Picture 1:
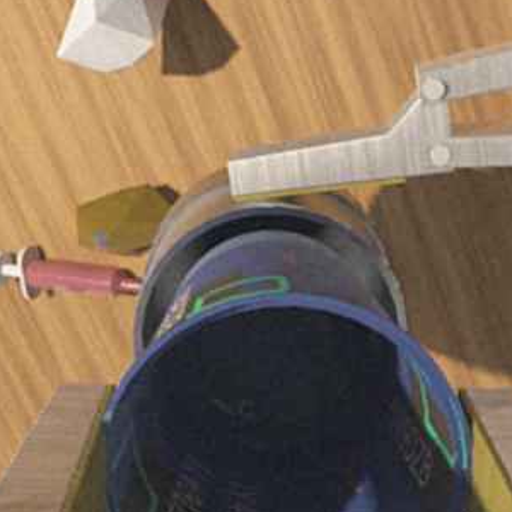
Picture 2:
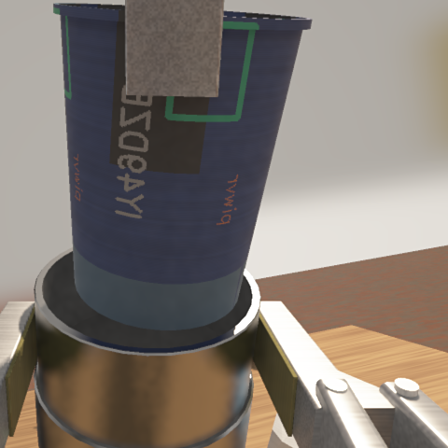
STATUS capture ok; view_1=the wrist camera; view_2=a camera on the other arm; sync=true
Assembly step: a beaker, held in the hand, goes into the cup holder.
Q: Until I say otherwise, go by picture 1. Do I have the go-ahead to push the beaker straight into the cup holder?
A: Yes. It's lined up and straight, so slide it straight in.
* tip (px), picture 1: x=271, y=329
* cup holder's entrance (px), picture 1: x=270, y=339
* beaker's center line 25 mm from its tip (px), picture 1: x=274, y=367
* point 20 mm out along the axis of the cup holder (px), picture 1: x=272, y=372
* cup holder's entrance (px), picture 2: x=146, y=282
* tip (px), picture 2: x=156, y=280
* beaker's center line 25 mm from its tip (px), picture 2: x=163, y=200
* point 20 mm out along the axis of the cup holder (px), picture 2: x=149, y=219
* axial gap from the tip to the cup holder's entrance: 1.0 mm
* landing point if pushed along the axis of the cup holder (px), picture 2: x=156, y=283
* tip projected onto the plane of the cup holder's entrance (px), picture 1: x=271, y=328
